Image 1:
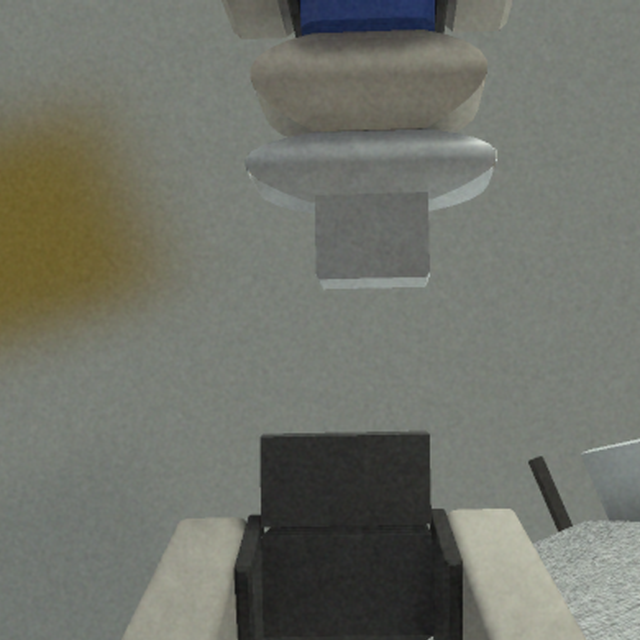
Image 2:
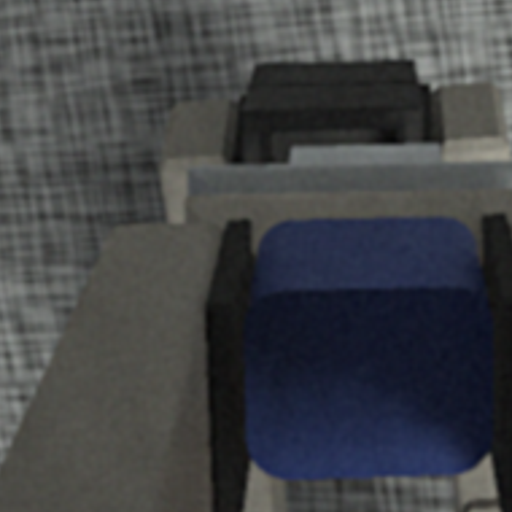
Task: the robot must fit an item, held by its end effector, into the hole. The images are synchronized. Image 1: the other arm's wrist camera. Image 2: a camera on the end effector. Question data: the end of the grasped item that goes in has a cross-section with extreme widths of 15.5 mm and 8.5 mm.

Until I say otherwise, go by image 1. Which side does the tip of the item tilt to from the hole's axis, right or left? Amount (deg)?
0°
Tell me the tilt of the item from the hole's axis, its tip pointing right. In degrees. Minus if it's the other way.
0
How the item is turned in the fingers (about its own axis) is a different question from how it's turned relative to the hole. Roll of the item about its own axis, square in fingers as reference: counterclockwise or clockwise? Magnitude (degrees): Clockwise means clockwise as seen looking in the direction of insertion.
0°
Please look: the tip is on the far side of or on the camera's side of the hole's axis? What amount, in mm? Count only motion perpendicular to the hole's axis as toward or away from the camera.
far side, 4.5 mm
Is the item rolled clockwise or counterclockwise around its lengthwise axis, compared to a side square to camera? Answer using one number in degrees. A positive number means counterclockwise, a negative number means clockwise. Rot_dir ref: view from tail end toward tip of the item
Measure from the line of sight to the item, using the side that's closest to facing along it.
-1
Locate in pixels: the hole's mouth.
(346,433)
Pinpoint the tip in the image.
(373,283)
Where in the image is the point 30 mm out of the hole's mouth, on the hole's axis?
(342,213)
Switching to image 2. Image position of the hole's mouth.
(333,167)
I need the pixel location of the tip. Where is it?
(366,181)
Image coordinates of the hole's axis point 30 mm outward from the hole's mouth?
(329,252)
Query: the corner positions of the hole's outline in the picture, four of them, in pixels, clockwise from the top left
(266,133), (398,130), (399,200), (268,203)
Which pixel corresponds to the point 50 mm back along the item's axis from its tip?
(369,378)
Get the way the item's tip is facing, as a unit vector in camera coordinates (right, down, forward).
[-0.04, -0.20, 0.98]
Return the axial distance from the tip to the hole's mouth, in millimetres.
21.1 mm
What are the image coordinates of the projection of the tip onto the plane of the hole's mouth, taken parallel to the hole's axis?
(365,129)
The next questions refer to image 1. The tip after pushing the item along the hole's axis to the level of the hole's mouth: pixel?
(376,433)
